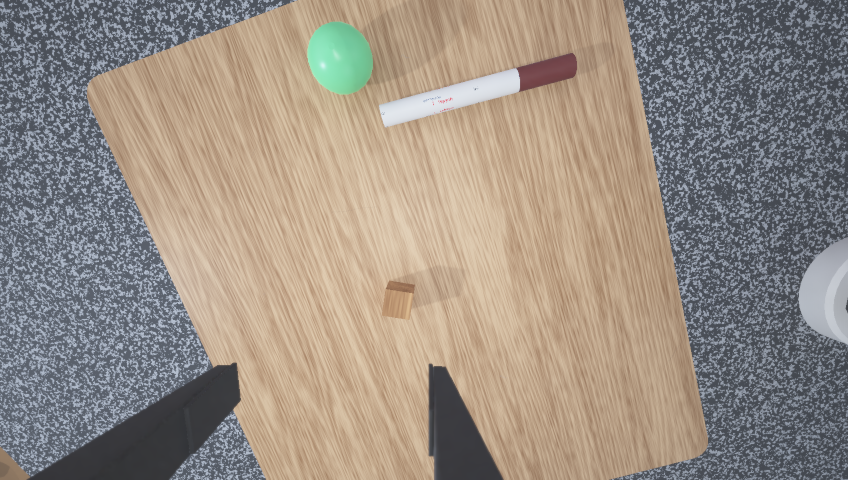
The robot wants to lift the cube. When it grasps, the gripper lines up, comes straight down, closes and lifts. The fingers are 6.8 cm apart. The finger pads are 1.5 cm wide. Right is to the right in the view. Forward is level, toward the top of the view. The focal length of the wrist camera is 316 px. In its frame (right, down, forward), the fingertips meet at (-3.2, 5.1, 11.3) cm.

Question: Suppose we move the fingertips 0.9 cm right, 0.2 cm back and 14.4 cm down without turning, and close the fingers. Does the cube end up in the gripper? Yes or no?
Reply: No
